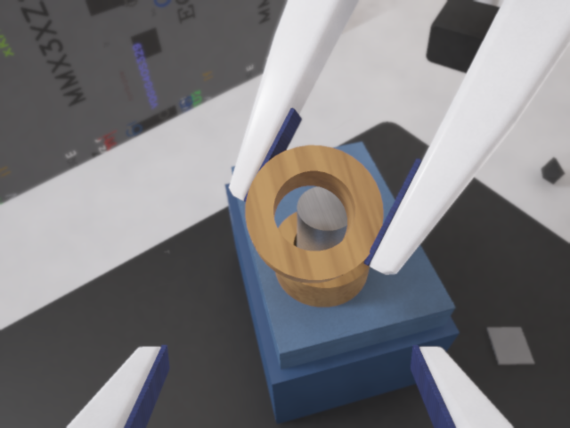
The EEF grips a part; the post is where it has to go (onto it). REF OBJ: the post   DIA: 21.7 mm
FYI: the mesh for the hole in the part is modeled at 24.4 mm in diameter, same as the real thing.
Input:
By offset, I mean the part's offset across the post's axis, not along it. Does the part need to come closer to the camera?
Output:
No.

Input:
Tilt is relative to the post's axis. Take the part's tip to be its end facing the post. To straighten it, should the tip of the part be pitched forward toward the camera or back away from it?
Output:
The tip should be pitched forward toward the camera.

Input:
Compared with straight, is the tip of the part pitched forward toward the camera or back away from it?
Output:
The tip is pitched back away from the camera.

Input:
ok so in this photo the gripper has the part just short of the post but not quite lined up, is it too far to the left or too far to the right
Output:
too far to the left

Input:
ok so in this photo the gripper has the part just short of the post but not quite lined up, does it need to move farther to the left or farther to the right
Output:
farther to the right

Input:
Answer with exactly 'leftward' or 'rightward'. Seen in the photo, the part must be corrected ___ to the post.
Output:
rightward

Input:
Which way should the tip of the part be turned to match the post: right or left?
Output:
Right
